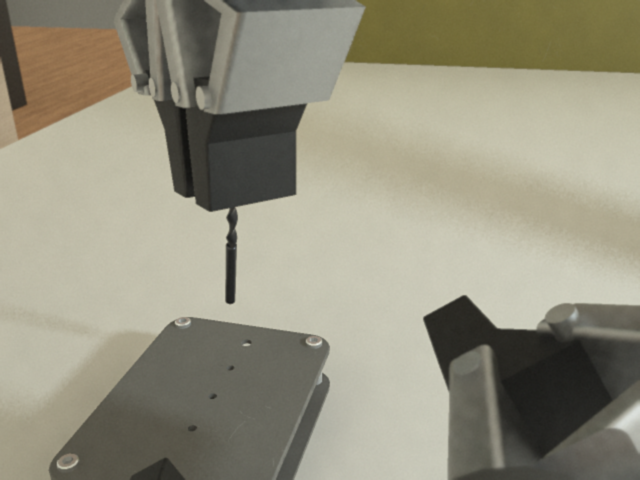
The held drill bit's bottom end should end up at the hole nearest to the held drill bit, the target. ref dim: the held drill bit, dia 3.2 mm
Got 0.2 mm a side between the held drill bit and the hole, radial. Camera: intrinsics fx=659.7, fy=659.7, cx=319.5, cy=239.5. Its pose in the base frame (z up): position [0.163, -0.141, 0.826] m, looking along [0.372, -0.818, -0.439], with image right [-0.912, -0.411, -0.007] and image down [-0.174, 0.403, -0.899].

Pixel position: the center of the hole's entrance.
[246, 342]

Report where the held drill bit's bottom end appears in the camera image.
[230, 300]

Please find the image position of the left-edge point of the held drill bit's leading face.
[225, 301]

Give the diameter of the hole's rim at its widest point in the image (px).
11 px

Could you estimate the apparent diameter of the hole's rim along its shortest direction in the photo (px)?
6 px

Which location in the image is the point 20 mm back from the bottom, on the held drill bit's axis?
[231, 258]

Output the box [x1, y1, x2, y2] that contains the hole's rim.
[240, 339, 251, 345]

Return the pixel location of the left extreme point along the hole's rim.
[240, 343]

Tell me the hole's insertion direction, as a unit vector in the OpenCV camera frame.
[0.01, 0.90, 0.44]

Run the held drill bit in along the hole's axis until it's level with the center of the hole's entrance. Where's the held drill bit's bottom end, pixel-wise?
[233, 346]

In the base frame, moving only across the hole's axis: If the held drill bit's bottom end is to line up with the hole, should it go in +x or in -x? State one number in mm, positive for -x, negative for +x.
2.5

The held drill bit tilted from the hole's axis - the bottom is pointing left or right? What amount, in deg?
Left, 4°

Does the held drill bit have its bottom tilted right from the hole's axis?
No

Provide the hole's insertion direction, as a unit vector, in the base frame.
[0.00, 0.00, -1.00]

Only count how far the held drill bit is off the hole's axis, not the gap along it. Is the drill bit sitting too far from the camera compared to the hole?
No

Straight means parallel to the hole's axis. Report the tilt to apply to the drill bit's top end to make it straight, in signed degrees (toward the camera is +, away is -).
-23°

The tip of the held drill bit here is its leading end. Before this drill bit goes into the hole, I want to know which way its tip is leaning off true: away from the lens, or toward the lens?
Away from the lens

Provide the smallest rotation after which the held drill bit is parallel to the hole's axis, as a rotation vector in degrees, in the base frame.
[17, 15, 0]
